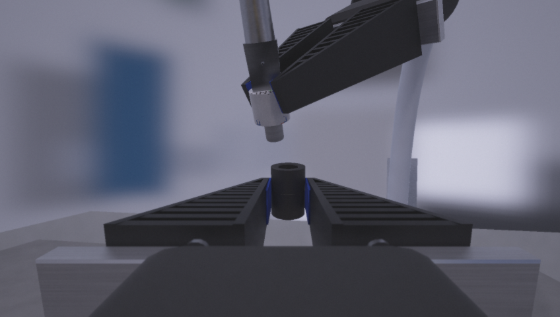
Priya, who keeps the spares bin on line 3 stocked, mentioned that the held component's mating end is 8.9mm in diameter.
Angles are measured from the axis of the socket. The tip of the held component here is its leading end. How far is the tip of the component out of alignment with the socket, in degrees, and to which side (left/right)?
7 degrees, right
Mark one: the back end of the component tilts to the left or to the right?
left
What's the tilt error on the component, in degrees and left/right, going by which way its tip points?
7° right
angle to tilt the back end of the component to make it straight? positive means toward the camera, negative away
-17°
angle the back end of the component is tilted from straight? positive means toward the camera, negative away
+17°
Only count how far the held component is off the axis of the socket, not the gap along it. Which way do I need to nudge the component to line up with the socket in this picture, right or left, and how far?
Right, 6.2 mm
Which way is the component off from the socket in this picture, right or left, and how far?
Left, 6.2 mm
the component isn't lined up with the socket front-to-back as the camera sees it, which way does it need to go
forward, toward the camera
